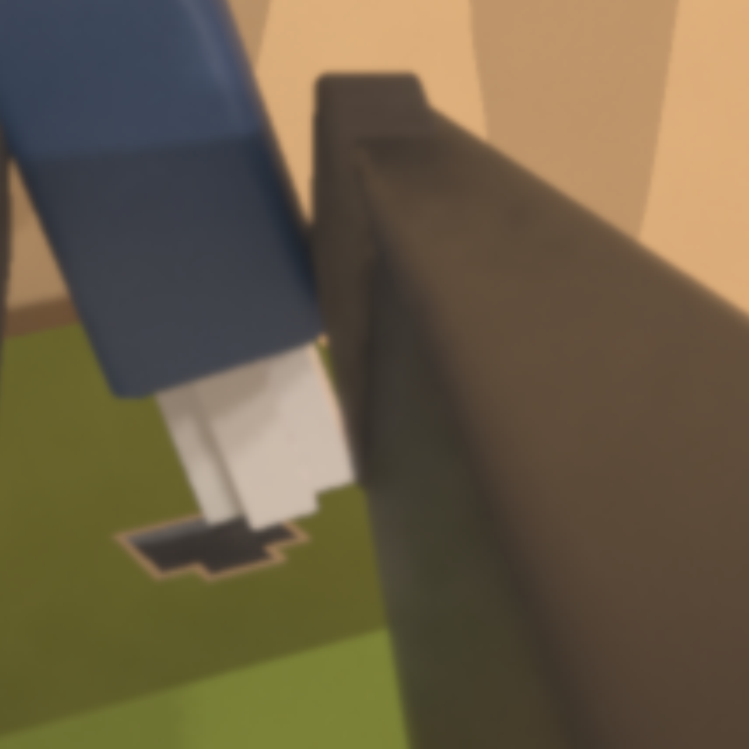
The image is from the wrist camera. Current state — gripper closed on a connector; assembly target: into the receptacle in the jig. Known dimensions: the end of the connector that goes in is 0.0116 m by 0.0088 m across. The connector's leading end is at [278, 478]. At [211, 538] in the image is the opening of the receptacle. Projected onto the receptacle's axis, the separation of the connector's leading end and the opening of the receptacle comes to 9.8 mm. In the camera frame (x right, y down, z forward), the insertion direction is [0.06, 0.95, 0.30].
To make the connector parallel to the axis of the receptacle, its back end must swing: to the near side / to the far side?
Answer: far side

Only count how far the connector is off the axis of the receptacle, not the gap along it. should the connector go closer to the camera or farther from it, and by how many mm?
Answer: farther from the camera, 10 mm

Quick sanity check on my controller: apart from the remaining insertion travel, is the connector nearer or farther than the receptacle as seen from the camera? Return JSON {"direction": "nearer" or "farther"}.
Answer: {"direction": "nearer"}

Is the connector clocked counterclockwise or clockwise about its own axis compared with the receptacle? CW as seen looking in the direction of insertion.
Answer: clockwise

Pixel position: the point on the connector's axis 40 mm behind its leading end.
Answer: [104, 33]

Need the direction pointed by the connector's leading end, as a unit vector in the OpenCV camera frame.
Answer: [0.33, 0.83, 0.45]

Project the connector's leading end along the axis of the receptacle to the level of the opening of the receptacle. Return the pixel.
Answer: [283, 593]

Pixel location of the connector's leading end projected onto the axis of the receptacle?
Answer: [205, 427]
